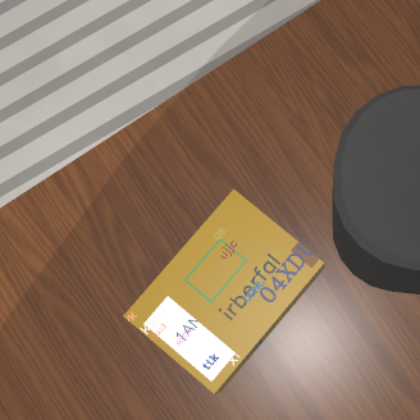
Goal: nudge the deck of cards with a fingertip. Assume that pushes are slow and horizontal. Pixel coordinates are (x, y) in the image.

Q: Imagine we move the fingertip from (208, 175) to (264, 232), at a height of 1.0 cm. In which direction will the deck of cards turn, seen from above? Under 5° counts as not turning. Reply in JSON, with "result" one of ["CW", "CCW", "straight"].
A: {"result": "CW"}
